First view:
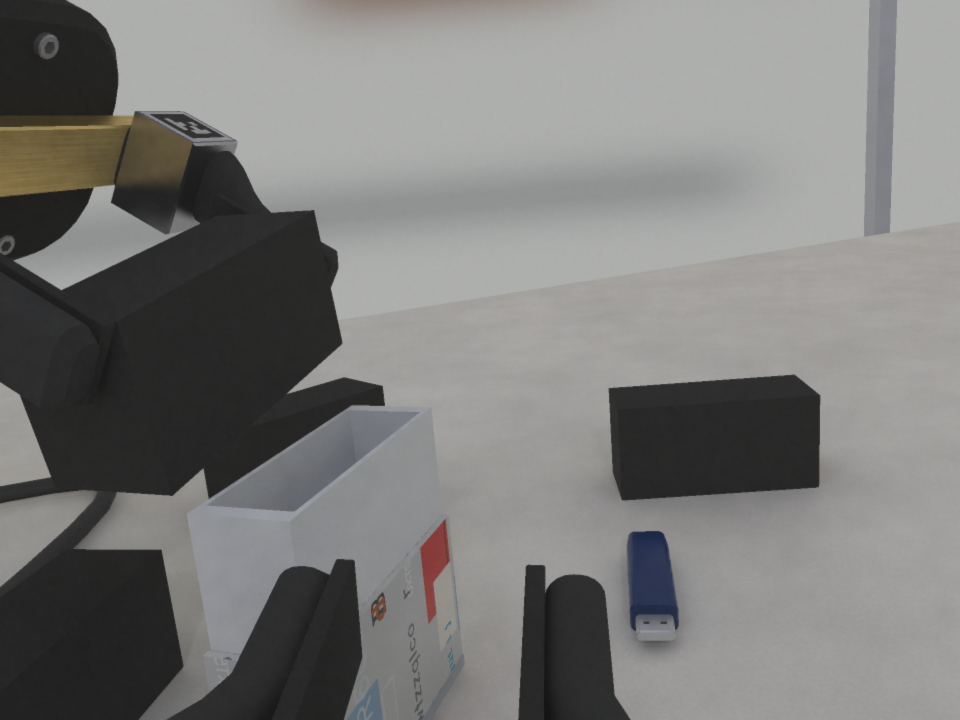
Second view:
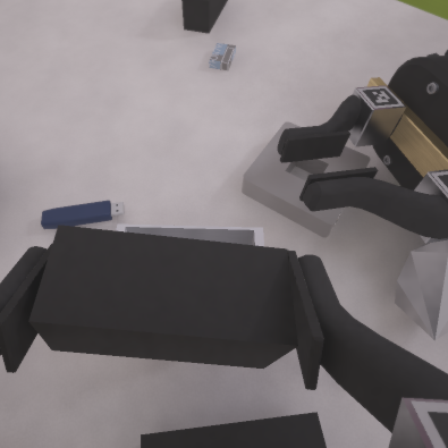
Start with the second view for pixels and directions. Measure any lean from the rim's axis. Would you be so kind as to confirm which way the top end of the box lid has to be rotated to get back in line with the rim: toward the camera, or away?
Away

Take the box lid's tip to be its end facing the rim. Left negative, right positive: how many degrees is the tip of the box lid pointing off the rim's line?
-9°

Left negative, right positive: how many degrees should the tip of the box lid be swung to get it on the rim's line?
9°

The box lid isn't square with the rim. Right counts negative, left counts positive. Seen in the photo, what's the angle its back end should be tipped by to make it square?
9°

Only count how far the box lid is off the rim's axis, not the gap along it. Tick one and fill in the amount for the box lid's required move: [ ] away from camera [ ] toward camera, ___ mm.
Away from camera, 22.6 mm

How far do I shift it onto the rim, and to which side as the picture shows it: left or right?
12.0 mm to the right

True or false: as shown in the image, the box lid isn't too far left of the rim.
False
